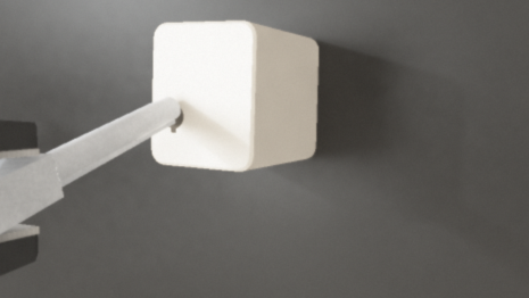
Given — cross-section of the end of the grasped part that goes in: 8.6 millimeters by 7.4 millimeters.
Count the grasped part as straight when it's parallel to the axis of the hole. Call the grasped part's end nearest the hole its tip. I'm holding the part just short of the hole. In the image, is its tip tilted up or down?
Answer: Up

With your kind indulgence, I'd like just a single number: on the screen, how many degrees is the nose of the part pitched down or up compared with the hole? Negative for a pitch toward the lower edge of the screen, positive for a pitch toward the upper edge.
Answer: +17°

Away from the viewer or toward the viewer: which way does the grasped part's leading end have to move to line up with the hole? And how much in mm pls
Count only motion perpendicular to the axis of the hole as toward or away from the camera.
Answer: 0.0 mm

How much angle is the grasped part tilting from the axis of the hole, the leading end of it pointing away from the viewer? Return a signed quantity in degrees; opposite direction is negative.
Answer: 5

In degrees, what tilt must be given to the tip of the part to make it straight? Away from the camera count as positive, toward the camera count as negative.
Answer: -5°

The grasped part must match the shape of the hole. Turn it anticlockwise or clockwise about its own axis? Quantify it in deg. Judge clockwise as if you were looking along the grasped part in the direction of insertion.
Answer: clockwise, 1°

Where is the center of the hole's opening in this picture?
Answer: (173,116)

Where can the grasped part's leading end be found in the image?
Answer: (169,107)

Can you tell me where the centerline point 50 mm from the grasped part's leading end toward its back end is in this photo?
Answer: (38,175)

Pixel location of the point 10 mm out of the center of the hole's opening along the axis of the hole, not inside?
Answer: (150,117)

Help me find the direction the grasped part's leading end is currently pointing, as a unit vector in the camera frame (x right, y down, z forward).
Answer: [0.27, -0.32, 0.91]

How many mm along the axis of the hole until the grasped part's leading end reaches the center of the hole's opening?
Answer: 1.7 mm

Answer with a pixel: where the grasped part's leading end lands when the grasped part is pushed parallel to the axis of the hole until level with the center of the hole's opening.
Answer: (173,107)
